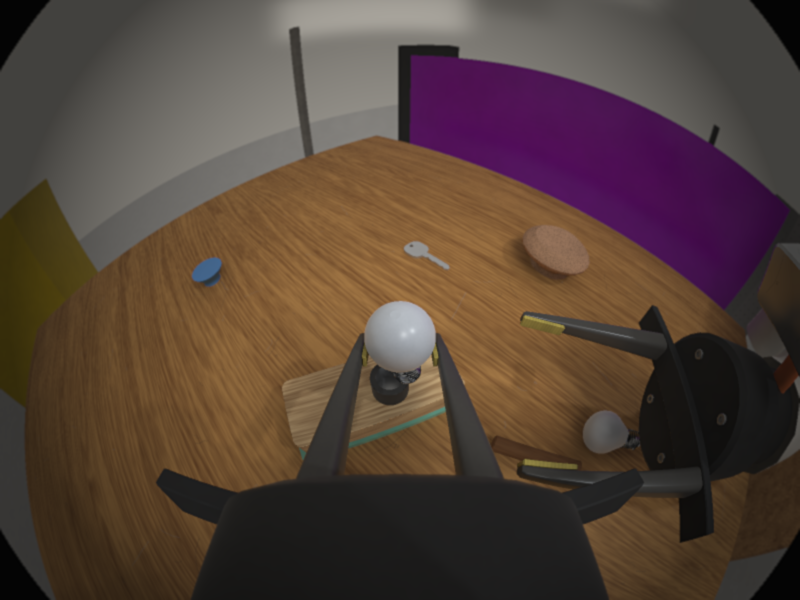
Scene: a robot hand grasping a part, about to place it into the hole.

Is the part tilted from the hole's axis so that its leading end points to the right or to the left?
Right

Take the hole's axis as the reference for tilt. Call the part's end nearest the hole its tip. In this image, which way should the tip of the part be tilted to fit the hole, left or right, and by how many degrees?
Left, 7 degrees

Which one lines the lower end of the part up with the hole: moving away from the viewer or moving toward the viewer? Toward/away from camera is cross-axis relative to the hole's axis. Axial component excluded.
Away

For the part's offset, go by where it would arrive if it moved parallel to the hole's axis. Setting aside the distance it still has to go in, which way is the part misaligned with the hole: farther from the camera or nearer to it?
Nearer

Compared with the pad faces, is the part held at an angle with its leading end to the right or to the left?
Right

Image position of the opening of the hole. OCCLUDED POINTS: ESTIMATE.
(389, 376)

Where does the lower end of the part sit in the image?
(407, 372)

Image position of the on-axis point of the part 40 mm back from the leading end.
(397, 323)

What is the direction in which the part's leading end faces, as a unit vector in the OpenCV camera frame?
[0.12, 0.66, 0.74]

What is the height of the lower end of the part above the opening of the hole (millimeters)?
11 mm

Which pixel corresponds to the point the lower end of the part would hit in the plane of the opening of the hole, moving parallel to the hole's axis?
(407, 381)

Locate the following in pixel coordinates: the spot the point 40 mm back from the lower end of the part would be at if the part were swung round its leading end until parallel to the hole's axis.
(409, 323)

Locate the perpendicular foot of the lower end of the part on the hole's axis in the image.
(388, 367)

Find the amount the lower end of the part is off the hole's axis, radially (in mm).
10 mm
